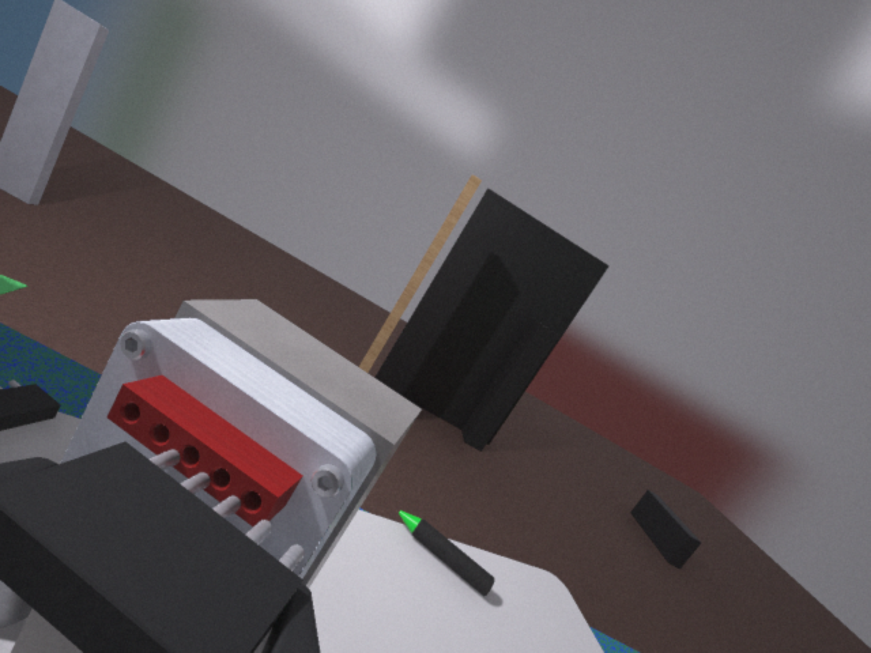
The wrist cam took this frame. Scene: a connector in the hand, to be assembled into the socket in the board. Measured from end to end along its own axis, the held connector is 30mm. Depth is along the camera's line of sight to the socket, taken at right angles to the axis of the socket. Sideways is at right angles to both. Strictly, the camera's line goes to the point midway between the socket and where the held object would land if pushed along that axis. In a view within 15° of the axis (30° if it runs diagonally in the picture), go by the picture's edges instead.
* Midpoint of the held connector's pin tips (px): [233, 503]
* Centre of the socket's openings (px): [189, 456]
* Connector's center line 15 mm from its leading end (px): [173, 546]
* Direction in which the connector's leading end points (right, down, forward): [0.17, -0.04, 0.99]
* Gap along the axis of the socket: 0.3 mm
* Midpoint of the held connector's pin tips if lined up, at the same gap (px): [188, 456]
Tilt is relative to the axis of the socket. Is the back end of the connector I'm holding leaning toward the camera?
Yes.
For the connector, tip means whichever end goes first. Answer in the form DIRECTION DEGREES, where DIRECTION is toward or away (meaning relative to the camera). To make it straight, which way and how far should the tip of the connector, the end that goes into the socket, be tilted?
toward 2
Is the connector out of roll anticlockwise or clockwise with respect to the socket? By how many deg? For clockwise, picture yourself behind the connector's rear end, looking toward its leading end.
1° clockwise
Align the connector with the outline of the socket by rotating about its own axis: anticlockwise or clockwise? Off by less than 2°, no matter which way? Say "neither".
neither
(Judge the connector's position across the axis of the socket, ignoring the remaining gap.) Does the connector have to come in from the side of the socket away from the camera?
No
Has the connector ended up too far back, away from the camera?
No
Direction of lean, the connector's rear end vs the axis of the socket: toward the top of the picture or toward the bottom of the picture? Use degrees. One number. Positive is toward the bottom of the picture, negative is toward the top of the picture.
-1
